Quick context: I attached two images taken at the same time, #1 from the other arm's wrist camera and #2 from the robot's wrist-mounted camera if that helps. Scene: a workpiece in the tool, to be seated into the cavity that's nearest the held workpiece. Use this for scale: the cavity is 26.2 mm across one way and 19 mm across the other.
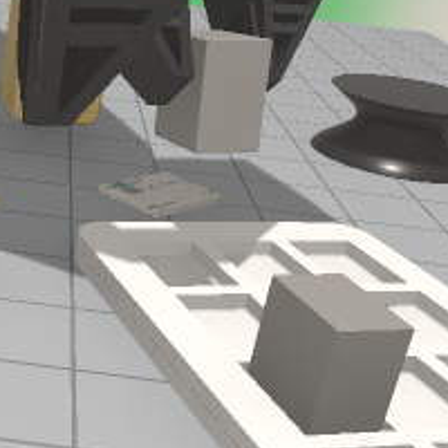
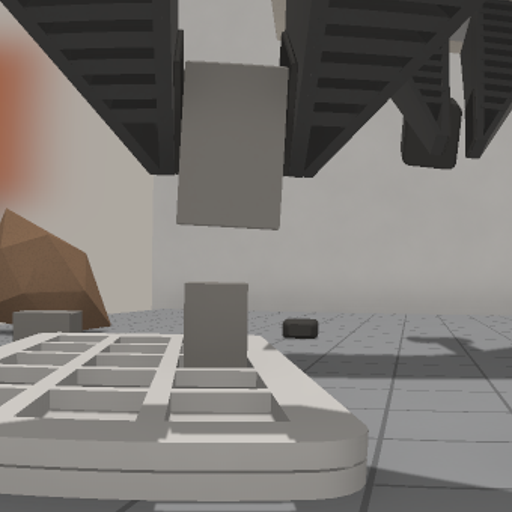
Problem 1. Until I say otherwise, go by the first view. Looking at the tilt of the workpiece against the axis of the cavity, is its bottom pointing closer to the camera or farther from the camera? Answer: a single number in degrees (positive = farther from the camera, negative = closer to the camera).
-5.2

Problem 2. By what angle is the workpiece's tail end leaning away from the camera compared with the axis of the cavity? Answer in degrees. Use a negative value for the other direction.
5.2

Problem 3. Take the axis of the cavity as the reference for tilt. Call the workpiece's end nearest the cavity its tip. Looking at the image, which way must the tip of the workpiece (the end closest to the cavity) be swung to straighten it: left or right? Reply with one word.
left

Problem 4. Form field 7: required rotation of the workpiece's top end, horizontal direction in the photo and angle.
Right, 5.7°

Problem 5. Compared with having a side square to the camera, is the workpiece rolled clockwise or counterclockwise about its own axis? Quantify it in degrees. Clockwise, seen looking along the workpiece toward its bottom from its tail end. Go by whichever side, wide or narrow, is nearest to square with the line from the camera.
27.1° counterclockwise

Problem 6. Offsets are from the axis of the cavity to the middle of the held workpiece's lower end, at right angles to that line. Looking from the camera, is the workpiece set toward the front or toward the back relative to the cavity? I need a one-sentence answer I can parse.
It is set toward the back.

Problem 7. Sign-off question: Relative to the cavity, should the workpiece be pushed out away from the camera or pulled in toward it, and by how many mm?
In toward the camera, 0.8 mm
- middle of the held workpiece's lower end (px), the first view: x=204, y=143
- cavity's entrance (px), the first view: x=180, y=262
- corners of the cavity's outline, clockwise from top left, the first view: x=125, y=241, x=192, y=241, x=240, y=285, x=166, y=286
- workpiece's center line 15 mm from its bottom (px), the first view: x=211, y=78
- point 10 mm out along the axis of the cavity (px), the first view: x=188, y=225
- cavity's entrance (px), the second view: x=223, y=405
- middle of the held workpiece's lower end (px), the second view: x=225, y=224
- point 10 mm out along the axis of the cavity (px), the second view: x=224, y=346
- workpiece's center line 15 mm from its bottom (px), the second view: x=230, y=134
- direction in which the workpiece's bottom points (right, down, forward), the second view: [-0.06, 0.99, 0.13]
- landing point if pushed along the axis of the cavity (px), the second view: x=223, y=406
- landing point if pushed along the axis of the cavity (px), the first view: x=179, y=261

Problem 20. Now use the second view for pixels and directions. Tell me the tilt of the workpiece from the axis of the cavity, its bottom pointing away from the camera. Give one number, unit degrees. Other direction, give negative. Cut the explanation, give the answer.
7.1

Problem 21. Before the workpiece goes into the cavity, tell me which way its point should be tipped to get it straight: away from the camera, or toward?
Toward
